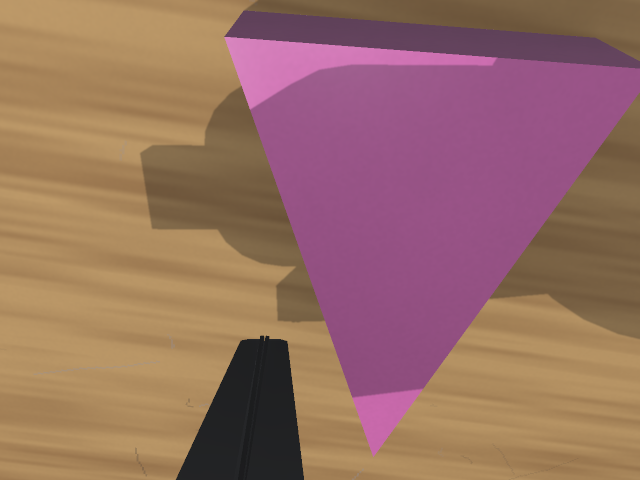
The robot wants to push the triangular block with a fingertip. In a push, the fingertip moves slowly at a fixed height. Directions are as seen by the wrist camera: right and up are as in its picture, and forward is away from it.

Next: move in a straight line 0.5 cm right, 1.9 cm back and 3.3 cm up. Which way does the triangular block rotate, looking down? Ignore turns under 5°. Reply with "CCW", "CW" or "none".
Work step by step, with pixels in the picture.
The push goes from (265, 353) to (286, 139).
In the picture, it goes mostly up.
The center of mass is at (405, 196). Projected to the push's height, it's at (406, 202).
The push's line passes left of the center of mass.
Pushing up, left of the center of mass, turns it clockwise.
Answer: CW
